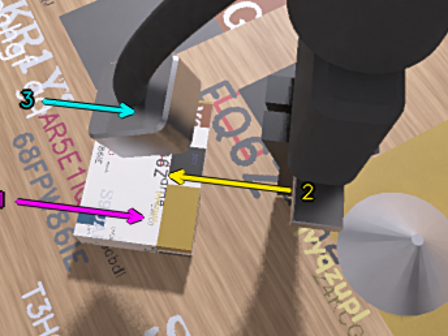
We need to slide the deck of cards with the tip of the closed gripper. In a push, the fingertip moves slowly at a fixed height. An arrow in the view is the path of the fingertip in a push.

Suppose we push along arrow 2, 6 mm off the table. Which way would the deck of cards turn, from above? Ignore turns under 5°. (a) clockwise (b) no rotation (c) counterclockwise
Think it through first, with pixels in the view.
The push goes from [289, 190] to [171, 175].
In the view, it goes mostly left.
The center of mass is at [148, 170].
The push's line passes through the center of mass.
Pushing left, through the center of mass, slides it with almost no turn.
Answer: b
